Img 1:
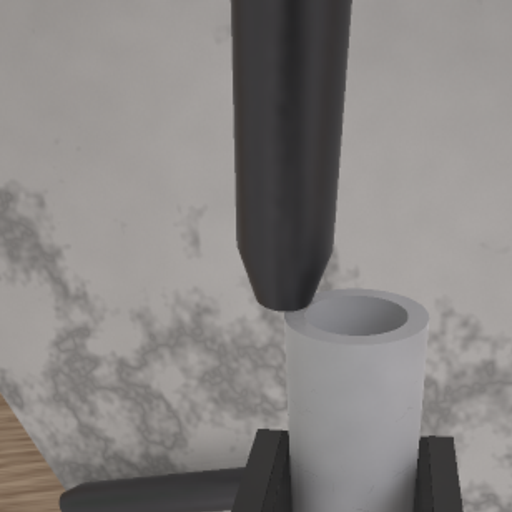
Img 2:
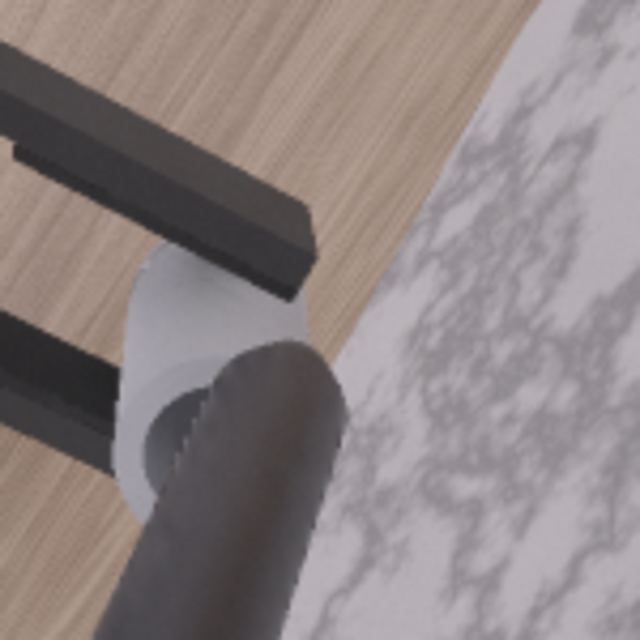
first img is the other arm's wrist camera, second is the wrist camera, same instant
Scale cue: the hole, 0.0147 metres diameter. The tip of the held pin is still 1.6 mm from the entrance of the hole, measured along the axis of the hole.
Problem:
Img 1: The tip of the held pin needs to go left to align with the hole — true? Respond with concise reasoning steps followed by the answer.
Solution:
Tip at (283, 296), hole at (356, 314)
Gap along the axis ≈ 1.6 mm
Pushed straight in, it lands at (284, 306)
Its miss has a component of 72.2 px left
Scale that way ≈ 6.99 px/mm
Offset = 72.2 / 6.99 = 10.3 mm
Answer: no

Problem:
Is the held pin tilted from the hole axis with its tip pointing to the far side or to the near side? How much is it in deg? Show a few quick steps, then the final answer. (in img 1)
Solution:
If it were straight, the held pin would be seen about 69° from end-on
It's seen about 60° from end-on
Its tail end leans 69 - 60 = 9° to the near side, so its tip points to the far side
Answer: 9 degrees to the far side

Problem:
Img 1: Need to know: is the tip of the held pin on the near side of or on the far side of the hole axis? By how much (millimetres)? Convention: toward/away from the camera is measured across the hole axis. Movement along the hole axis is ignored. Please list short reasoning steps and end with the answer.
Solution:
Img 1: tip at (283, 296), hole at (356, 314)
Img 2: tip at (288, 381), hole at (216, 456)
Let g be the gap along the axis, d the offset away from img 1's camera, and s the offset to the right in img 1
s ≈ -10.3 mm
In img 1 it looks 2.3 mm out along the axis: 0.93 g + 0.38 d + 0.02 s = 2.3
In img 2 it looks 6.9 mm across the axis (right is positive): 0.91 d - 0.41 s = 6.9
Solving: g = 1.5 mm, d = 2.9 mm
Answer: 2.9 mm to the far side

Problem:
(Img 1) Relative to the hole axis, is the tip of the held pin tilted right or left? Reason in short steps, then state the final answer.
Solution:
Tip at (283, 296)
30 mm back along its center line: (290, 60)
If it were straight, that would be at (274, 51)
The difference has a component of 17.4 px right
At about 8.6 px/mm, that's 17.4 / 8.6 = 2.0 mm
Its tail end leans asin(2.0 / 30) = 4° that way, so its tip points left
Answer: left
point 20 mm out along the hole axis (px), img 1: (359, 162)
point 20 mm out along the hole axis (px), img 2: (216, 549)
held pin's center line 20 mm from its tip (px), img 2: (254, 468)
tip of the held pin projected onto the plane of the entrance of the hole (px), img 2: (288, 375)

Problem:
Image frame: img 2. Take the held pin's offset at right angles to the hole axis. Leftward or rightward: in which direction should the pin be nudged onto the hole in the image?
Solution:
Leftward

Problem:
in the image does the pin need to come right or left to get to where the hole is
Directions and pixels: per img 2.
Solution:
left
